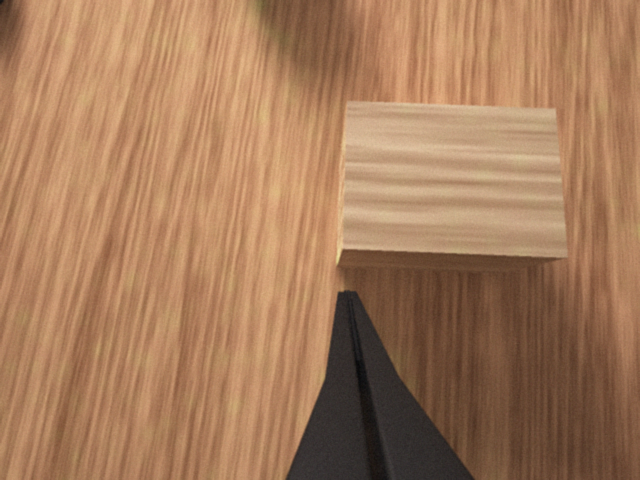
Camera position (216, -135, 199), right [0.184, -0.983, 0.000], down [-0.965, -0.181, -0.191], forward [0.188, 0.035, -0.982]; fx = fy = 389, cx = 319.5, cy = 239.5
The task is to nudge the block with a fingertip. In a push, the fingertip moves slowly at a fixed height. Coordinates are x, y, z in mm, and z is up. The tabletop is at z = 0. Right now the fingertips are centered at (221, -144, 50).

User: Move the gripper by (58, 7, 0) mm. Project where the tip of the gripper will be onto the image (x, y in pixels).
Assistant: (353, 161)

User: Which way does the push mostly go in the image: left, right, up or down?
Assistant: up

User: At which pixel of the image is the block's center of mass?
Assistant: (432, 197)

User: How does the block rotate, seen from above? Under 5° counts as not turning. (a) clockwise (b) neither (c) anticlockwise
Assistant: a

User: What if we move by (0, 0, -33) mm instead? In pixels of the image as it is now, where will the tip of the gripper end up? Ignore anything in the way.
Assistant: (341, 308)
